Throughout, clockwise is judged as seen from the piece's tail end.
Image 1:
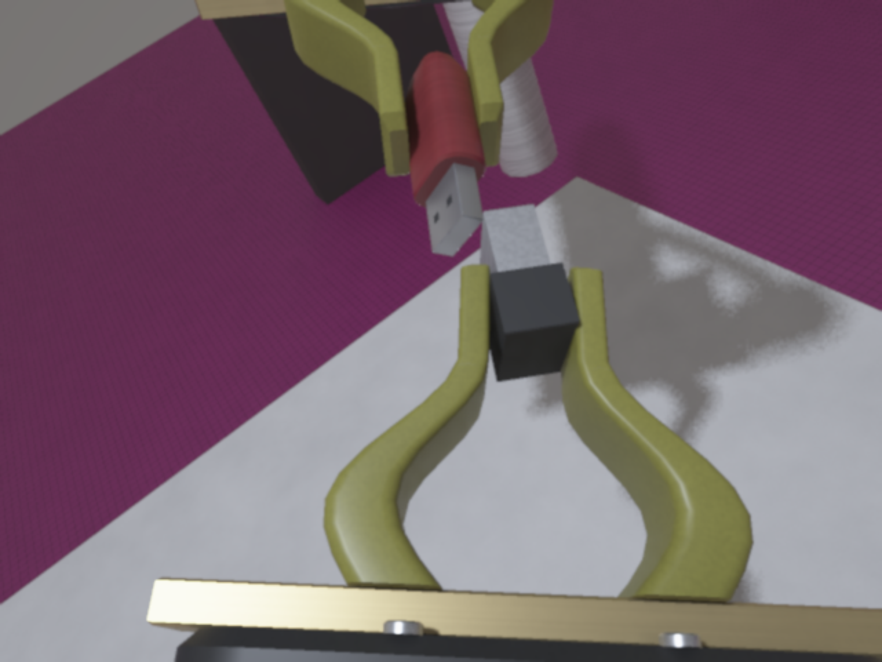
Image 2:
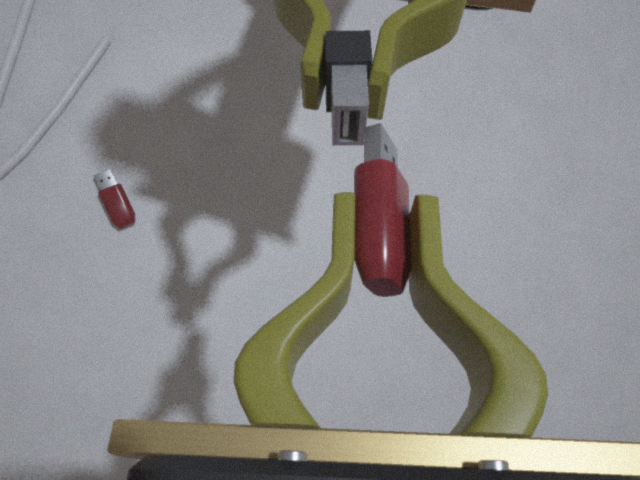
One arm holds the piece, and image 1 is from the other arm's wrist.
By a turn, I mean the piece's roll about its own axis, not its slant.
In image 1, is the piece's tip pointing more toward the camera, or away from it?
Toward
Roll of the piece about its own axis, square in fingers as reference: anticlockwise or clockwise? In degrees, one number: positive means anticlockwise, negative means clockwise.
27
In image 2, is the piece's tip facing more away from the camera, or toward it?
Away
